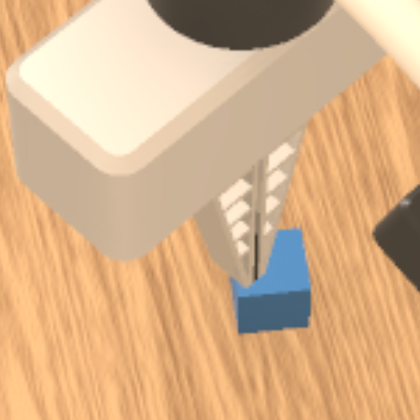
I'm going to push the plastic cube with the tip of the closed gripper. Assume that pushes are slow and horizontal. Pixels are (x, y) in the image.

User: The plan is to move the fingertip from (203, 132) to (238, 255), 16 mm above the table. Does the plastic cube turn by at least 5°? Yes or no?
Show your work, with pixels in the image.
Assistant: In the image, it goes mostly down.
The center of mass is at (269, 281). Projected to the push's height, it's at (269, 272).
The push's line passes left of the center of mass.
Pushing down, left of the center of mass, turns it counterclockwise.
Answer: Yes
